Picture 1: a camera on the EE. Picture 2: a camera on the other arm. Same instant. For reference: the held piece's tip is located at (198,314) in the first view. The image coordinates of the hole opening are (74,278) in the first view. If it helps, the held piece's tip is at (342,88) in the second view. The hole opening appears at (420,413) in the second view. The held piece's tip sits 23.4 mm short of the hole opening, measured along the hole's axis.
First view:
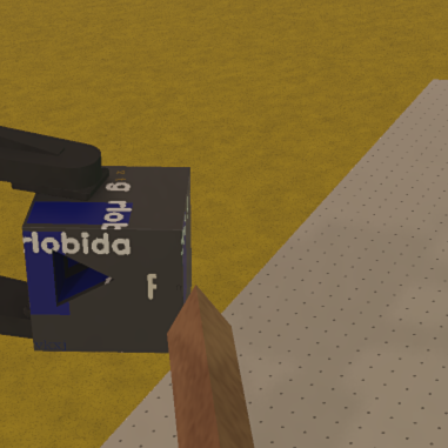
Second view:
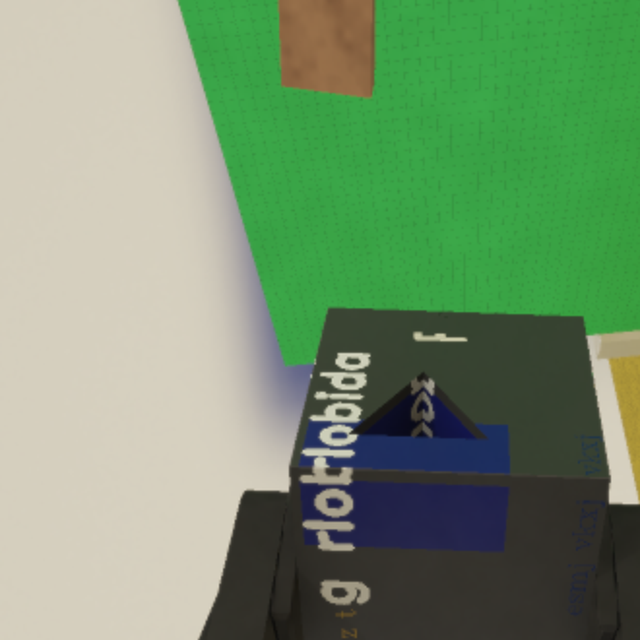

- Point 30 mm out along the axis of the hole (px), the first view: (44,383)
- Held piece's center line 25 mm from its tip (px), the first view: (213,419)
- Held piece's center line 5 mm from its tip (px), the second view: (342,37)
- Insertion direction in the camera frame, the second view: [-0.03, 0.79, 0.61]
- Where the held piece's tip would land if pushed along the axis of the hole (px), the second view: (349,289)
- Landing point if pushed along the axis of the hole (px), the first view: (205,239)

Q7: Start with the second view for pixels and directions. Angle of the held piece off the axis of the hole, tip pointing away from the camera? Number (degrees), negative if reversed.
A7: -8

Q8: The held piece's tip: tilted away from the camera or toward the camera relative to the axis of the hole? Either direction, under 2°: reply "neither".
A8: Toward

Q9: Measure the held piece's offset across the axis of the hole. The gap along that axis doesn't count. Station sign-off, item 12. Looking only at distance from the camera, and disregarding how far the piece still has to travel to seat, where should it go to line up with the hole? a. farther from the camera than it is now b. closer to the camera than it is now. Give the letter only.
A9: b

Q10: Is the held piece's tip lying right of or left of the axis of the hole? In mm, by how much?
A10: Left, 7 mm

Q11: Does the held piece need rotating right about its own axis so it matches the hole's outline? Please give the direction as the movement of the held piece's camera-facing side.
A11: Yes

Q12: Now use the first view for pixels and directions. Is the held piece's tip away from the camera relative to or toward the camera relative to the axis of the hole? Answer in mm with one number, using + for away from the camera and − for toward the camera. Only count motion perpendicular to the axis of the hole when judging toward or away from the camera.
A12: -14
